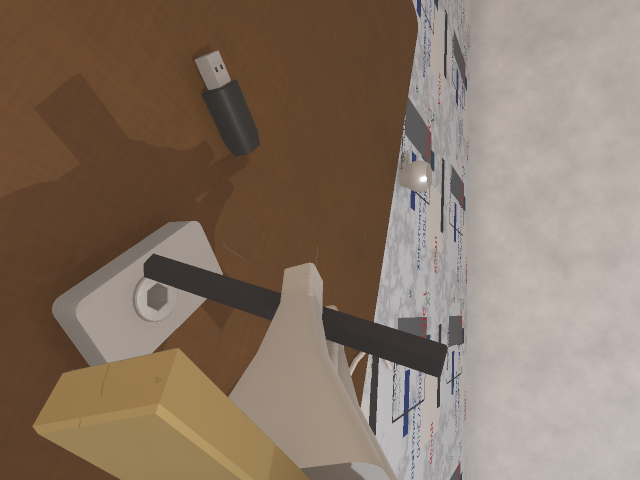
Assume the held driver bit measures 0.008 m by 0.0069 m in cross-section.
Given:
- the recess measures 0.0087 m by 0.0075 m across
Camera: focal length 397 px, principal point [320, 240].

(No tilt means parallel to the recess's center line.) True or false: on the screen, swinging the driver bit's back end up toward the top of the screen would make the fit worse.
False
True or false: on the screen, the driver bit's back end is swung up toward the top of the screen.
False
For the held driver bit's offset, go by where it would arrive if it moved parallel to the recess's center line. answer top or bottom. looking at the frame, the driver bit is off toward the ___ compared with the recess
top
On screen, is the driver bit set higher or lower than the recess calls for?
higher
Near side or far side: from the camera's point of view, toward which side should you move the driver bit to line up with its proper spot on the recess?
Far side
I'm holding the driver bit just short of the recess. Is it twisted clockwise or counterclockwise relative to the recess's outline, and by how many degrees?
Counterclockwise, 13.1 degrees.
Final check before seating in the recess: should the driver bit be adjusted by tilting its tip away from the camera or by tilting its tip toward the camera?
It should be adjusted by tilting its tip 10.5° away from the camera.
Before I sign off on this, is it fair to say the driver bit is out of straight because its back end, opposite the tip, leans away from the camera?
Yes
